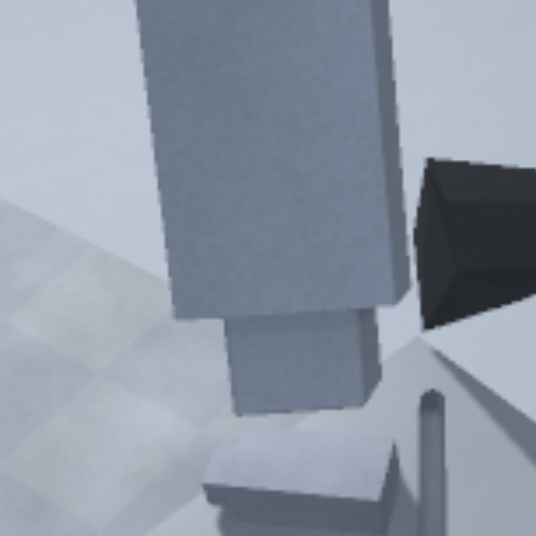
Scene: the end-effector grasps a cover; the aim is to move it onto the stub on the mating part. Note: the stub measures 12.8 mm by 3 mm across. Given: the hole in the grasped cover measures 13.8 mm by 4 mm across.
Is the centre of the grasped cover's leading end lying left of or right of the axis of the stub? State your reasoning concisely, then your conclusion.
Leading end at (313,396), stub at (431,400)
Gap along the axis ≈ 1.6 mm
Pushed straight on, it lands at (314,409)
Its miss has a component of 118.0 px left
Scale that way ≈ 8.58 px/mm
Offset = 118.0 / 8.58 = 13.8 mm
=> Left
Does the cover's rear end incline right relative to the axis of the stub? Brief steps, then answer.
Leading end at (313,396)
30 mm back along its center line: (286,124)
If it were straight, that would be at (302,122)
The difference has a component of 17.9 px left
At about 9.3 px/mm, that's 17.9 / 9.3 = 1.9 mm
Its rear end leans asin(1.9 / 30) = 4° that way, so its leading end points right
=> No
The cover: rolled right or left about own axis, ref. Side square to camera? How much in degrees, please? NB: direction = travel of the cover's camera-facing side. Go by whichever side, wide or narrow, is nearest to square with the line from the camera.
Left, 8 deg
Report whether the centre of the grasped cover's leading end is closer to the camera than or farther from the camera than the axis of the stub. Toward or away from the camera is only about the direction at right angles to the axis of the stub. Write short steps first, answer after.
Leading end at (313,396), stub at (431,400)
Gap along the axis ≈ 1.6 mm
Pushed straight on, it lands at (314,409)
Its miss has a component of 7.8 px closer to the camera
Scale that way ≈ 1.96 px/mm
Offset = 7.8 / 1.96 = 4.0 mm
=> Closer
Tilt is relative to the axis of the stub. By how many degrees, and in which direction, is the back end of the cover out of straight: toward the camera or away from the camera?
5°, away from the camera
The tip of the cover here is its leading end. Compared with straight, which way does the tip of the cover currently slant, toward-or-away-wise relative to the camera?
Toward the camera
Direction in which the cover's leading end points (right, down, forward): [0.07, 0.97, 0.23]
